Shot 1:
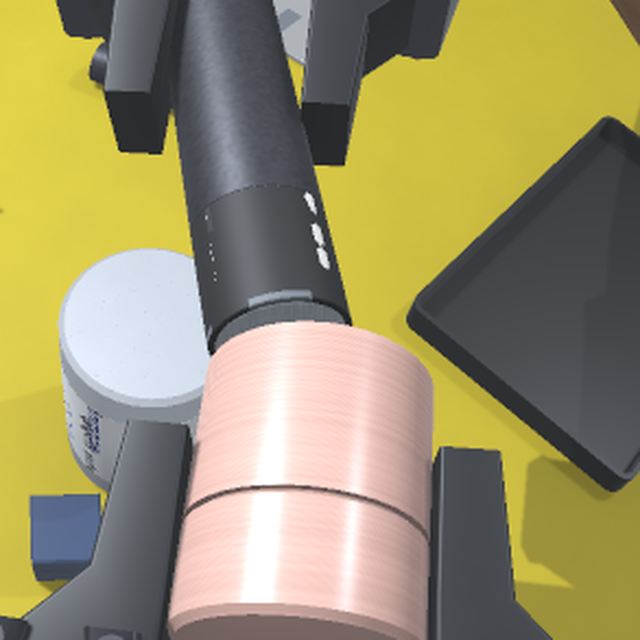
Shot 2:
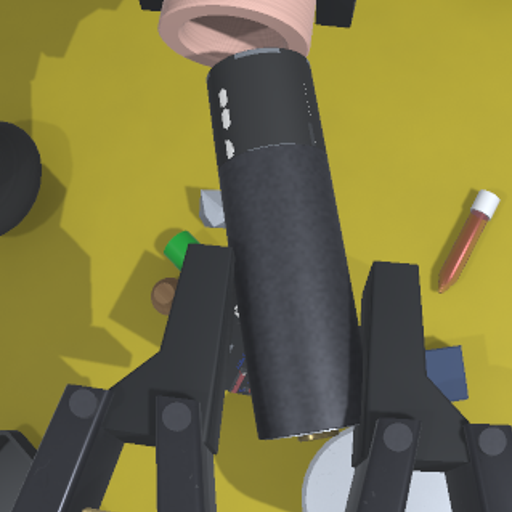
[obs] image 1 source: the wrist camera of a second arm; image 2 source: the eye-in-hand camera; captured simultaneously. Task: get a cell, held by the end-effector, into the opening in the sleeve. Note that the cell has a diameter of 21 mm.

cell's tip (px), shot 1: (280,340)
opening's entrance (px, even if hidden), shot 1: (320,385)
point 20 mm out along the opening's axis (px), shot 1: (331,273)
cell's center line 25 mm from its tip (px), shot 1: (254,204)
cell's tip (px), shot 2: (258,72)
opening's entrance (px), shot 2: (233,42)
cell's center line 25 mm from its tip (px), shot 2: (276,190)
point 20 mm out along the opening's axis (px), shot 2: (217,133)
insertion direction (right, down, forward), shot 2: [0.11, -0.96, 0.27]
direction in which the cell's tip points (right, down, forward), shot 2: [-0.17, -0.93, 0.31]
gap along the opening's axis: 6.5 mm
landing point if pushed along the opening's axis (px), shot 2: (262,43)
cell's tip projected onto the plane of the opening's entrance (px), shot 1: (275,378)
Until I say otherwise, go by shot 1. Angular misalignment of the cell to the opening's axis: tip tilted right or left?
right
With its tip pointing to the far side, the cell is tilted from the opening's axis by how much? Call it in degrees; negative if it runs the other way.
3
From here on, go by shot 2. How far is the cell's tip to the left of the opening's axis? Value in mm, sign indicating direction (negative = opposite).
-6.0
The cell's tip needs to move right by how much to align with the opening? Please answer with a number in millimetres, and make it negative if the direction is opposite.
-6.0
